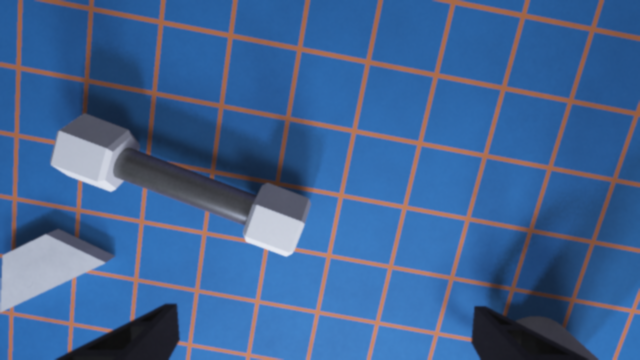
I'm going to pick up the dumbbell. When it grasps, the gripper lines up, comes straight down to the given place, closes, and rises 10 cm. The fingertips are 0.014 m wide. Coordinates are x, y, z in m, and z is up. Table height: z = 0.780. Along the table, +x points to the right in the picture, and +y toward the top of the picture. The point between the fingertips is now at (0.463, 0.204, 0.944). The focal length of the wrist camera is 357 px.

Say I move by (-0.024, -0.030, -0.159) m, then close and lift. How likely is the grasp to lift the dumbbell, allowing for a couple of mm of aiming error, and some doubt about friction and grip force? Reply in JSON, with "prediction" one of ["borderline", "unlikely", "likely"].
{"prediction": "borderline"}

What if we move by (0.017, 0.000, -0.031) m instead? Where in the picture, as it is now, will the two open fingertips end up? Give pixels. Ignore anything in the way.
(246, 281) and (482, 283)

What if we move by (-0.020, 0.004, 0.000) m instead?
(119, 311) and (413, 313)

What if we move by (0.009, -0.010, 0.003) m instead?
(203, 353) and (502, 357)

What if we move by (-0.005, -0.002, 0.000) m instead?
(163, 326) and (456, 329)

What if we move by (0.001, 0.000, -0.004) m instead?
(186, 315) and (471, 318)

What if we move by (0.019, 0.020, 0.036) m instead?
(190, 333) and (623, 338)
